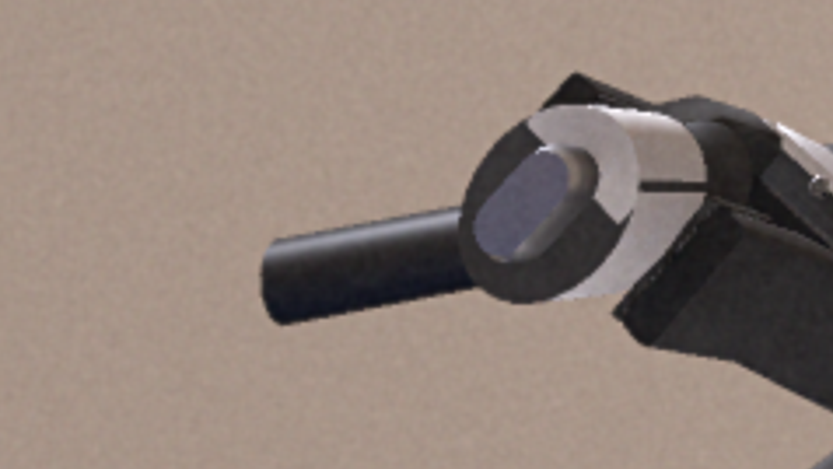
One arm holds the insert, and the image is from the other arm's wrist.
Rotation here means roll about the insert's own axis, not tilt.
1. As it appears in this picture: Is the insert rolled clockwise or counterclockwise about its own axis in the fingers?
clockwise

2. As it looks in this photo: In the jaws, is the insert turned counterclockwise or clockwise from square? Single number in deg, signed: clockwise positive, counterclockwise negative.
5

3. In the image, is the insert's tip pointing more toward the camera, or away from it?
toward

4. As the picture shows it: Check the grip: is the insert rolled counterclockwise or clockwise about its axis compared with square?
clockwise

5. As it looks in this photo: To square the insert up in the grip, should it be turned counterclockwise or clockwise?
counterclockwise
